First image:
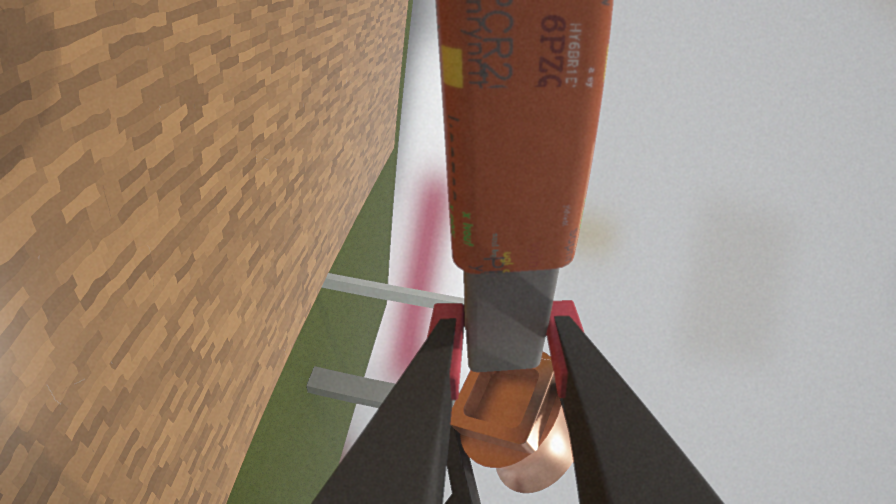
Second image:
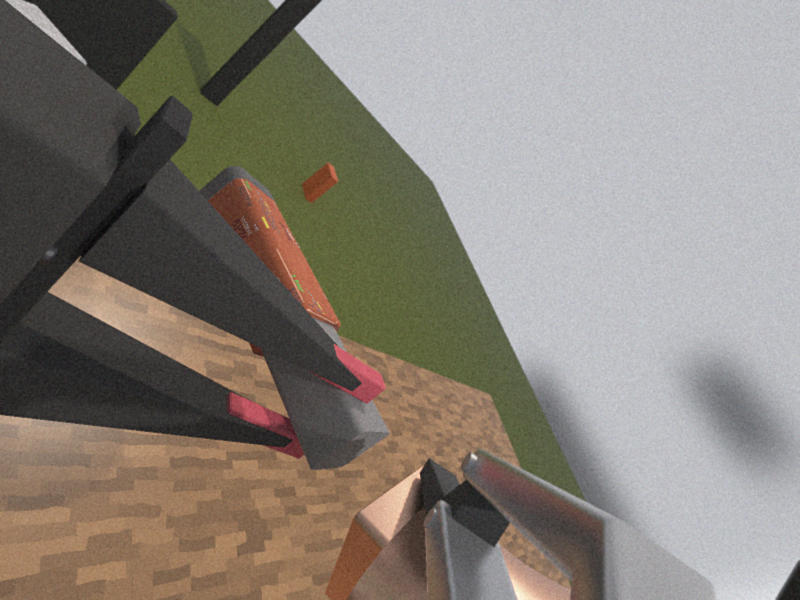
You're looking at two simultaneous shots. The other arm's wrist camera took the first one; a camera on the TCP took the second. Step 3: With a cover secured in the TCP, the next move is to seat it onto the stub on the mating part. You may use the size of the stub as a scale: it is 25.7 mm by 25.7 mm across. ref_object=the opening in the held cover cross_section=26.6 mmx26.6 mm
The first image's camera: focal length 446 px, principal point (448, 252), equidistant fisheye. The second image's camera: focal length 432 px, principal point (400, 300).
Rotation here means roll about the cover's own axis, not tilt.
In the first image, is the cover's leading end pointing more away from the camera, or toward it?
toward
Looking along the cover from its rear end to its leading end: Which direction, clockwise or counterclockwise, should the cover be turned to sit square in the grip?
clockwise
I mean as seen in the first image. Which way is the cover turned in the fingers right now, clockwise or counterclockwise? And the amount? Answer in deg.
clockwise, 29 degrees
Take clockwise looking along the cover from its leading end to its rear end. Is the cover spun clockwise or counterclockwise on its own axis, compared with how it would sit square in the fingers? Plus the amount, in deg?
clockwise, 29 degrees
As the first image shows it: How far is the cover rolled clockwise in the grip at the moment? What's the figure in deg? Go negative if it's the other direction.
+29
